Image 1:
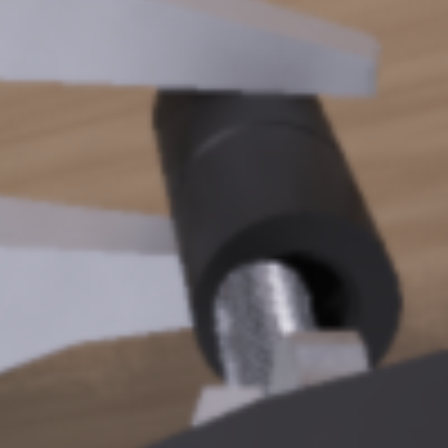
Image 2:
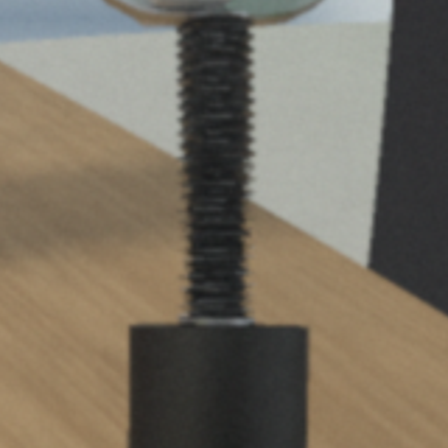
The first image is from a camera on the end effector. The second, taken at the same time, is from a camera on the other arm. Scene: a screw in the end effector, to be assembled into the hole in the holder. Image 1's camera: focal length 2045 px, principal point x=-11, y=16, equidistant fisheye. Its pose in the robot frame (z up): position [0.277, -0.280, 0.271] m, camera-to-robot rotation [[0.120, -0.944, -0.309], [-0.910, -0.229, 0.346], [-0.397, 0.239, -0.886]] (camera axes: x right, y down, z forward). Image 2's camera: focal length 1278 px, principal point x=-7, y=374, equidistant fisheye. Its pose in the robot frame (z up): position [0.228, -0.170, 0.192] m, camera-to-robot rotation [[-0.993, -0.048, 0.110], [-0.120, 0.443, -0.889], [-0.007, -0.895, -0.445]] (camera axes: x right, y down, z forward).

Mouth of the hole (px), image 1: x=297, y=310
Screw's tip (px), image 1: x=260, y=302
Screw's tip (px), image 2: x=216, y=323
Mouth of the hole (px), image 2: x=219, y=325
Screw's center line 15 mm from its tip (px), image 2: x=216, y=118
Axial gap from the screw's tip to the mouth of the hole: 0.2 mm
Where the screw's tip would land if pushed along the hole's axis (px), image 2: x=216, y=326
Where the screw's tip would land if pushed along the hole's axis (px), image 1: x=260, y=301
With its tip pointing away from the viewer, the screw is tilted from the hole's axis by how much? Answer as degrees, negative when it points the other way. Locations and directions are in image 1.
+1
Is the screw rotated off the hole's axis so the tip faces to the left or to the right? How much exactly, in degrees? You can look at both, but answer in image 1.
1° right
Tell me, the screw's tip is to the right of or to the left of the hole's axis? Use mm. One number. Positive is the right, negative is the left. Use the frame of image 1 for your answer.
-2.2
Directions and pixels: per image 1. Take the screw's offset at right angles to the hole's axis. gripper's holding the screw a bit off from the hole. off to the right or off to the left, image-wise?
to the left
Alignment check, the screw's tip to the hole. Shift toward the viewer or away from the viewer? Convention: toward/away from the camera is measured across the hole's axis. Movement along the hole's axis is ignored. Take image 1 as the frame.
Away
